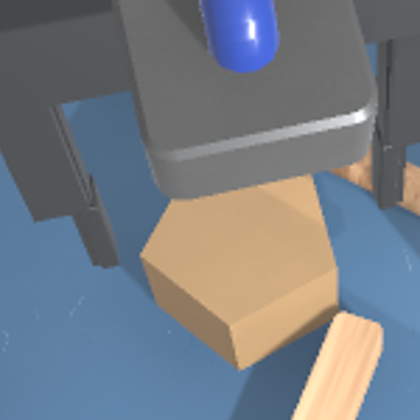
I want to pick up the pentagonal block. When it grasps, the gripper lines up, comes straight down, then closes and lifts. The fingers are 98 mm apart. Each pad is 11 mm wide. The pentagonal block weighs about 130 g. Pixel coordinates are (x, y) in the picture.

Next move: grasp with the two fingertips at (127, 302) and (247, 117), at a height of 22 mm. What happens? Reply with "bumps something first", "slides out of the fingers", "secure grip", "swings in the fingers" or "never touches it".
secure grip
